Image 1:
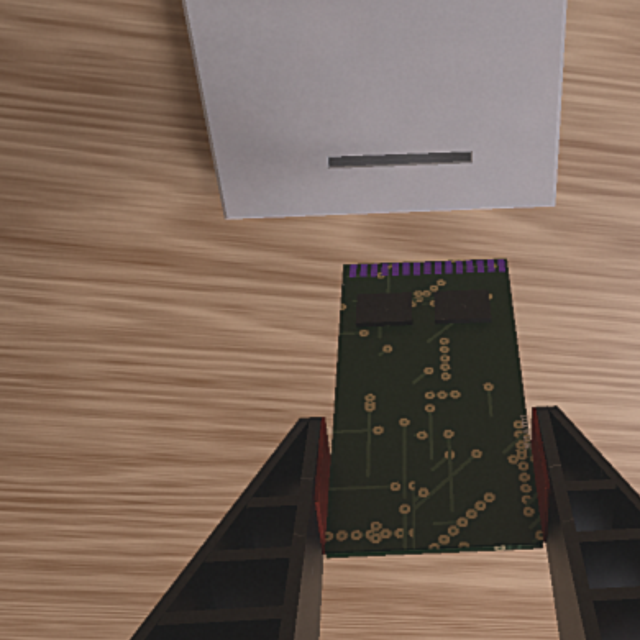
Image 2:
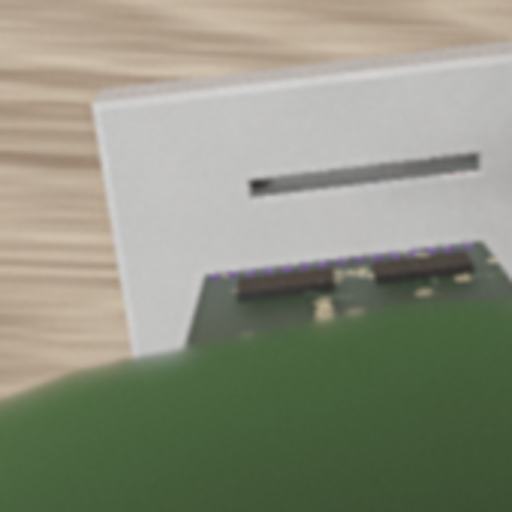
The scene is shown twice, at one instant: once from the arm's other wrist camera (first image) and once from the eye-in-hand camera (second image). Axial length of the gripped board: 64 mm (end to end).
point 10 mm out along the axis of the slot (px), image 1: x=400, y=182
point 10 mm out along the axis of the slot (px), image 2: x=370, y=192
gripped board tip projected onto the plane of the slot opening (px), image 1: x=420, y=157
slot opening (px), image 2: x=366, y=176
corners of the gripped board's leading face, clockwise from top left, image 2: x=204, y=274, x=482, y=240, x=483, y=254, x=206, y=288
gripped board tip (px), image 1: x=425, y=263
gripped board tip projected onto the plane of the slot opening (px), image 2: x=332, y=182
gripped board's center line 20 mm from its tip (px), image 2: x=352, y=301
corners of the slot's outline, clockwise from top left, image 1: x=327, y=157, x=471, y=152, x=471, y=162, x=328, y=167
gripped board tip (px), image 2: x=344, y=264
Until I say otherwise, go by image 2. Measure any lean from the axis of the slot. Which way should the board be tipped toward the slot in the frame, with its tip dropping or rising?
rising
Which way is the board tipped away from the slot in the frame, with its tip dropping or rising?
dropping
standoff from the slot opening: 42 mm
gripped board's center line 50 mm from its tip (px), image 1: x=432, y=473
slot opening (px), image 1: x=399, y=159
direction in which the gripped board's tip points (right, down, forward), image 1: [-0.05, -0.69, 0.72]
